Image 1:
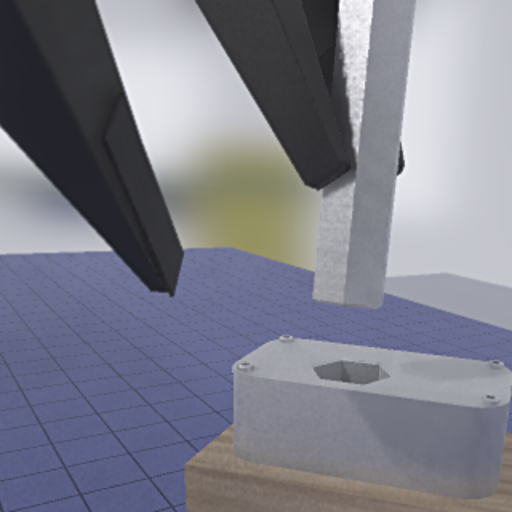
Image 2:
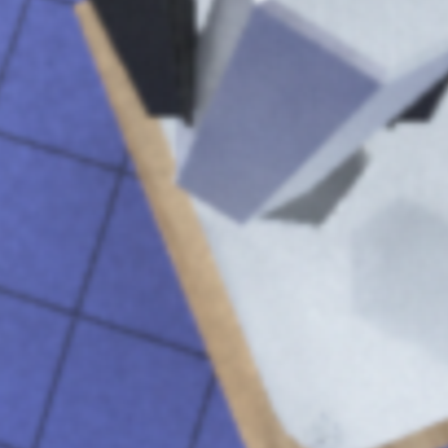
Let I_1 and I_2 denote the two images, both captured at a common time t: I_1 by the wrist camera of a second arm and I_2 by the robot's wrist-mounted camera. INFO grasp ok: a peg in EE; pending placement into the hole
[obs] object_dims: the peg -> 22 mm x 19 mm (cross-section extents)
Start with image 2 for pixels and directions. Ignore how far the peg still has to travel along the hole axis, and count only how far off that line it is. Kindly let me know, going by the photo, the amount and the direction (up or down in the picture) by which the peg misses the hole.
Down, 3 mm

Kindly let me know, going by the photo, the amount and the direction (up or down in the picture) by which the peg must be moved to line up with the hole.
Up, 3 mm
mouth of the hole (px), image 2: (291, 151)
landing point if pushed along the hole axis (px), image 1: (344, 377)
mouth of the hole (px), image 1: (351, 370)
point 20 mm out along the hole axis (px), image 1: (355, 307)

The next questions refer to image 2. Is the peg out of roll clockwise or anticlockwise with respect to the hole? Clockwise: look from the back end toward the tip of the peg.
clockwise

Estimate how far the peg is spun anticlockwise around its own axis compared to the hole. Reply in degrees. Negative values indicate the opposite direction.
-23
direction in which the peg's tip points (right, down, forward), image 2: [-0.12, 0.09, 0.99]
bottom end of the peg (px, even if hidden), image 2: (242, 149)
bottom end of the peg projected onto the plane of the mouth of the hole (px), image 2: (247, 167)
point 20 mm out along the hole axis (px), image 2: (291, 133)

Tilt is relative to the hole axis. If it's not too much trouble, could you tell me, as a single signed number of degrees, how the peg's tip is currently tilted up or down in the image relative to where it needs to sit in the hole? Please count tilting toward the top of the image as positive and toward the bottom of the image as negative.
-3°

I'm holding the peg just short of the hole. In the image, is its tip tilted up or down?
Down

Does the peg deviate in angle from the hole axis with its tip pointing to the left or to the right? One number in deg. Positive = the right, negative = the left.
-9

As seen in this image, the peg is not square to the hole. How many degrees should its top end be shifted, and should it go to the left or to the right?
9 degrees, to the left
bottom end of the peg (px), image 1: (348, 304)

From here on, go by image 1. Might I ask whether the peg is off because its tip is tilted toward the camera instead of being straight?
Yes

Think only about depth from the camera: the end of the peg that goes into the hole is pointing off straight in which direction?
Toward the camera
